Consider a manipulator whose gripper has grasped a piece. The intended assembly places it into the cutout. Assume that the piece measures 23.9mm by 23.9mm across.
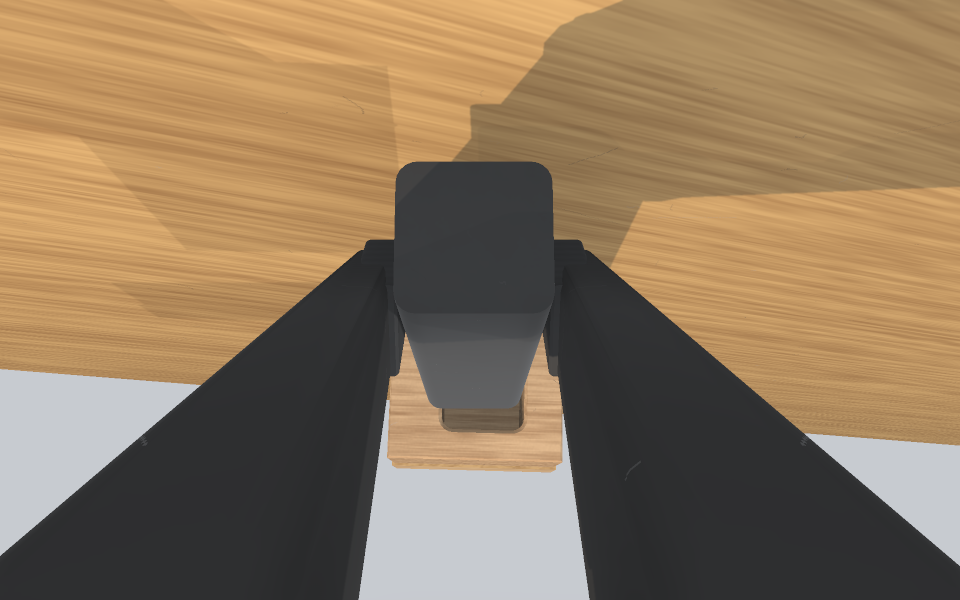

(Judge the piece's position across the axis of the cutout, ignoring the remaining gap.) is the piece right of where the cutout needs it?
no
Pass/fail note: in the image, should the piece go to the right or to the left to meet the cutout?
To the right
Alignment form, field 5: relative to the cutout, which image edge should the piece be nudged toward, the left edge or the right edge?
Right edge
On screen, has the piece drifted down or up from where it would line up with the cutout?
Up
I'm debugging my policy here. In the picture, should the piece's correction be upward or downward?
Downward
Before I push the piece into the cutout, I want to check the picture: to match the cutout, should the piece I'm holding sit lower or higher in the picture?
lower
